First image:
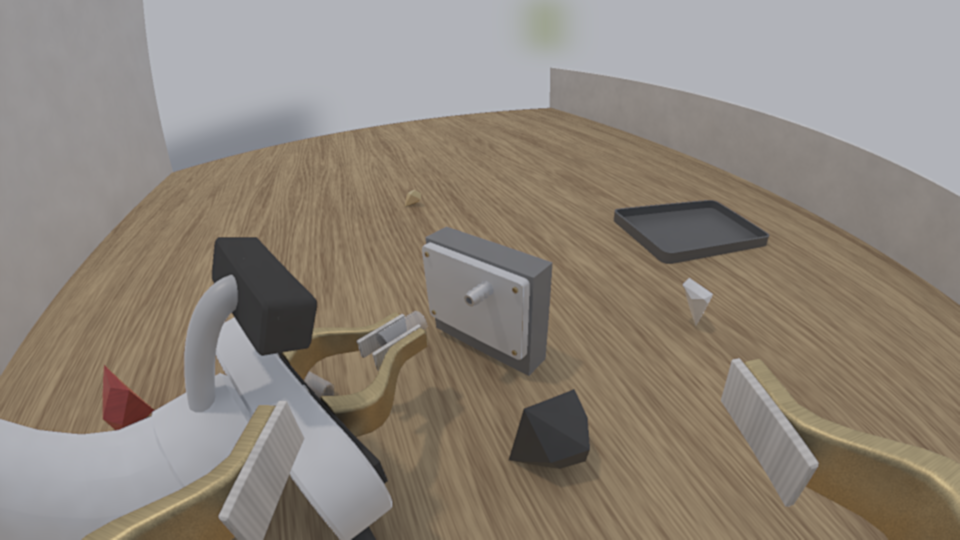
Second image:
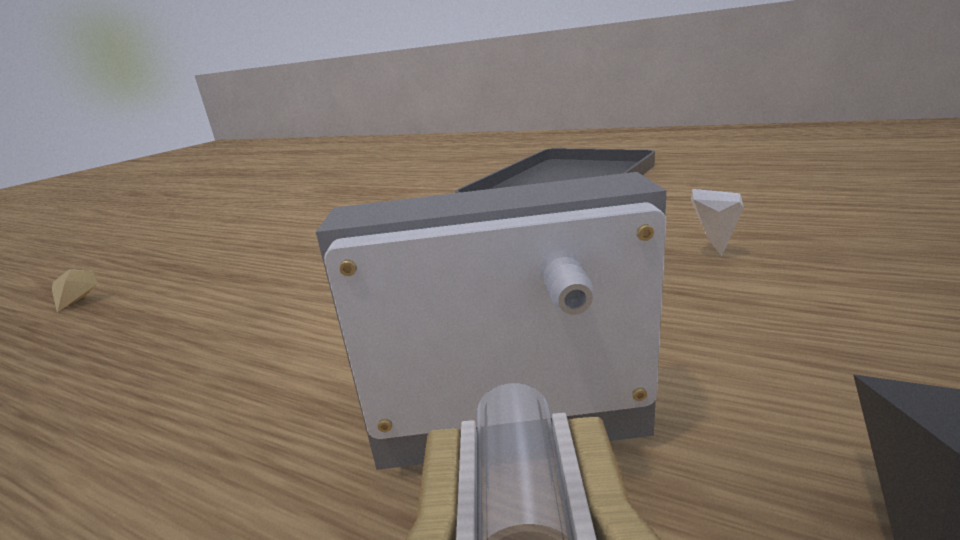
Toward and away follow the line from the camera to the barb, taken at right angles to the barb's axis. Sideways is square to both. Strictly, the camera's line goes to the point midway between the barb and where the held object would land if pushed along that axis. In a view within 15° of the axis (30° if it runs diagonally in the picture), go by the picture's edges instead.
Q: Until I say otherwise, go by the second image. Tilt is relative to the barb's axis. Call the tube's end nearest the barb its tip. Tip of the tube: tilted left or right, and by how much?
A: Right by 3°
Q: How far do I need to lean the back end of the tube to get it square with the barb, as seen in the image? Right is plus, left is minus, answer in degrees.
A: 3°
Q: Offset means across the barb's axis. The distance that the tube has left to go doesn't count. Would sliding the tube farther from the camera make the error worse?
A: Yes
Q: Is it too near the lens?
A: No
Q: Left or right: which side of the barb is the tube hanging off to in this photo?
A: left
